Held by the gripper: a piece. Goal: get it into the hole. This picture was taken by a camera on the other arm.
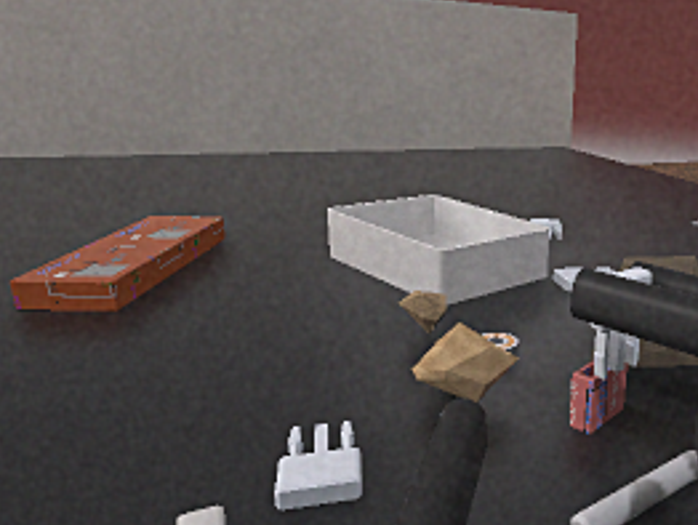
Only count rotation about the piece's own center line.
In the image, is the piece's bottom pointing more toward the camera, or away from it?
Away
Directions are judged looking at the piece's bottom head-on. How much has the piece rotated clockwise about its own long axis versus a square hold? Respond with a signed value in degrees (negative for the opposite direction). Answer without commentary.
-13
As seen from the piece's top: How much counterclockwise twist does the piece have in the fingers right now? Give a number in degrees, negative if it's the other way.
-13
